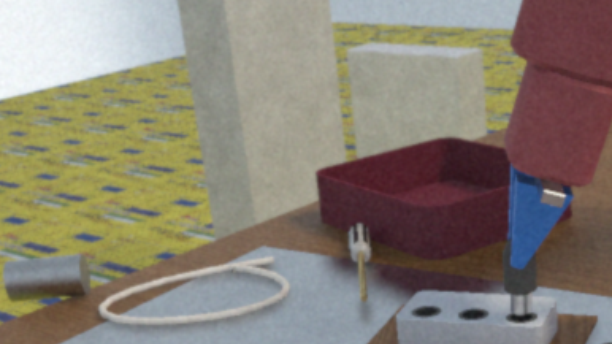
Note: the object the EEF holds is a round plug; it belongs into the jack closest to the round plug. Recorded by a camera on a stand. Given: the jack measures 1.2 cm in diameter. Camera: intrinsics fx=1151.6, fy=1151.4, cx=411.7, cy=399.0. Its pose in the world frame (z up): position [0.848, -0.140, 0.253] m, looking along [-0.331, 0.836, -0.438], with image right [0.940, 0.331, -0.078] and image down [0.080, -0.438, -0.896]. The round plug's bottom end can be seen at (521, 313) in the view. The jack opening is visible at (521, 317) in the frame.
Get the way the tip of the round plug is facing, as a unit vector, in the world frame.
[0.00, 0.00, -1.00]

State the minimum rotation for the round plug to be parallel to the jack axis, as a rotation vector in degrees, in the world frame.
[0, 0, 0]

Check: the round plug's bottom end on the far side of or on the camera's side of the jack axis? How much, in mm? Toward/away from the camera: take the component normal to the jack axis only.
0 mm

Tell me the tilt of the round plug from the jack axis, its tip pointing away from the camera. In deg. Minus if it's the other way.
0

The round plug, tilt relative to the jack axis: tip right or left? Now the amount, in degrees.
0°
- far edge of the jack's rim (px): (521, 312)
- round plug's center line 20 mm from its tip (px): (520, 277)
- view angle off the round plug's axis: 68°
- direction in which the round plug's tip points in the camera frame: [0.08, 0.90, 0.44]
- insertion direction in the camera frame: [0.08, 0.90, 0.44]
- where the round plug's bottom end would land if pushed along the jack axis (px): (521, 317)
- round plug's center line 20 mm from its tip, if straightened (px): (520, 277)
